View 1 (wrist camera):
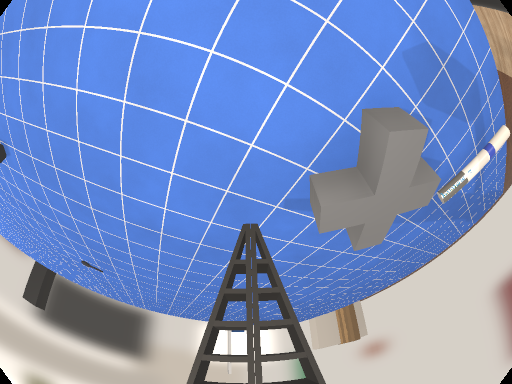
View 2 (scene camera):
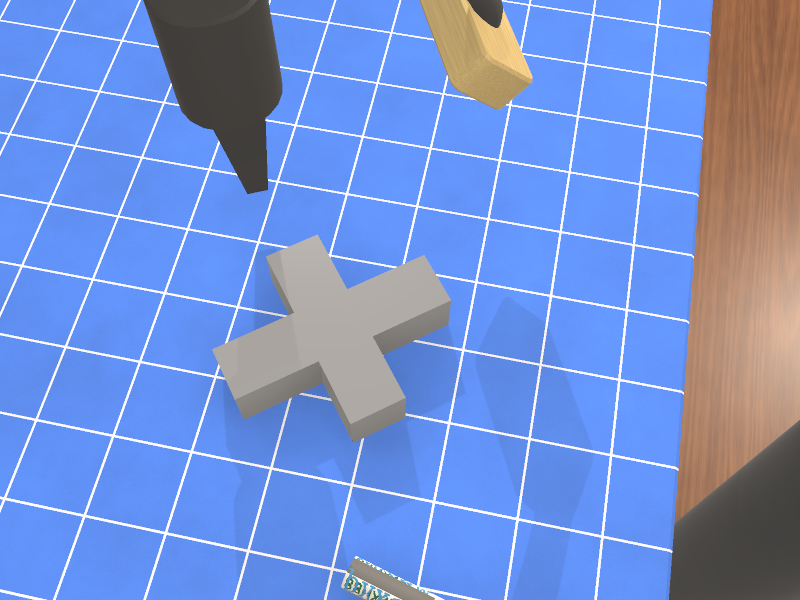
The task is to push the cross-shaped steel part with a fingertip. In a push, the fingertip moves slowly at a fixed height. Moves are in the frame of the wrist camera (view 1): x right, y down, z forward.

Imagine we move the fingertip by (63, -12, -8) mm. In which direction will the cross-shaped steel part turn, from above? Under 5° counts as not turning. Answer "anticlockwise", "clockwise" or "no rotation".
no rotation

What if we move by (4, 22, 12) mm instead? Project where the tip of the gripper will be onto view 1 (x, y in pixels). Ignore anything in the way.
(256, 253)

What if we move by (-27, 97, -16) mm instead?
(216, 348)

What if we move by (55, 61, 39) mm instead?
(309, 281)

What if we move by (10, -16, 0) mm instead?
(264, 205)

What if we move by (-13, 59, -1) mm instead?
(233, 302)
